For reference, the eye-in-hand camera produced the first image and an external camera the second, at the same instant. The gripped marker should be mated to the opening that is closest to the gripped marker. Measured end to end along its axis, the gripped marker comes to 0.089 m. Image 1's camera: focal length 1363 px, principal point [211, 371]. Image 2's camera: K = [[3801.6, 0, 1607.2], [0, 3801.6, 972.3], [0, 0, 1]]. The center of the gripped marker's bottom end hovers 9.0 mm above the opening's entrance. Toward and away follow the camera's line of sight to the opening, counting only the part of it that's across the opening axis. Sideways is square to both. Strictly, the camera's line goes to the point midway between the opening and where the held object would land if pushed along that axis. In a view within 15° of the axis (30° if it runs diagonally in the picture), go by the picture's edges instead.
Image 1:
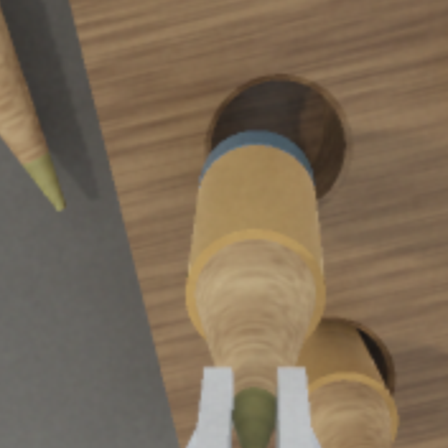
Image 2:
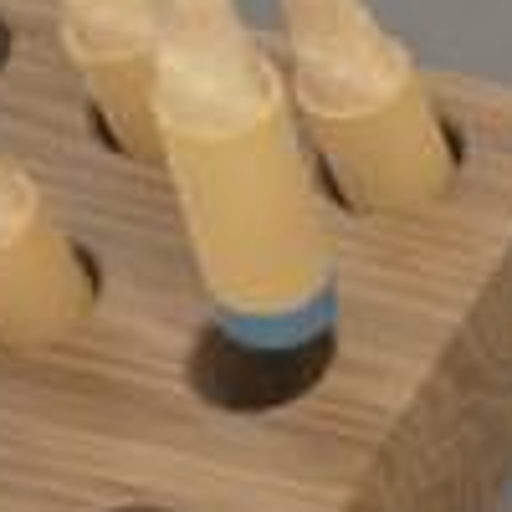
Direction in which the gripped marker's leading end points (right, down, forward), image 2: [-0.09, 0.54, 0.83]
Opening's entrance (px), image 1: [279, 149]
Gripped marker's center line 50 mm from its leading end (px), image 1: [255, 307]
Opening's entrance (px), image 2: [260, 351]
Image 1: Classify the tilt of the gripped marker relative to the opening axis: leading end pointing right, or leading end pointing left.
Right
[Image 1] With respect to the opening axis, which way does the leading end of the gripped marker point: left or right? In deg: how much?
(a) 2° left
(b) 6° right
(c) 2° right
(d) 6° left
b
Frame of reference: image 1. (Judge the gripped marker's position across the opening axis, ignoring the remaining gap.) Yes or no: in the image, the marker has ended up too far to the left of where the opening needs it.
Yes
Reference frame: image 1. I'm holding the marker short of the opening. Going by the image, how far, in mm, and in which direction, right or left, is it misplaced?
4.6 mm, left
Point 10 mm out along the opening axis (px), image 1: [286, 162]
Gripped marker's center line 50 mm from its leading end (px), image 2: [210, 72]
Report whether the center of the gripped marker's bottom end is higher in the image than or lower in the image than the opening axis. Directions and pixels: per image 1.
Lower
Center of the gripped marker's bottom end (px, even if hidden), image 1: [256, 184]
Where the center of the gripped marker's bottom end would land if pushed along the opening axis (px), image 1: [251, 172]
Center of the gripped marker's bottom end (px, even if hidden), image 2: [278, 308]
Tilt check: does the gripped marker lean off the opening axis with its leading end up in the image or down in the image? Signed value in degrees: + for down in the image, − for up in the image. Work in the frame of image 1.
-6
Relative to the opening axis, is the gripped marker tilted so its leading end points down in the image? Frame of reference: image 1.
No
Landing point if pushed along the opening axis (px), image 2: [298, 346]
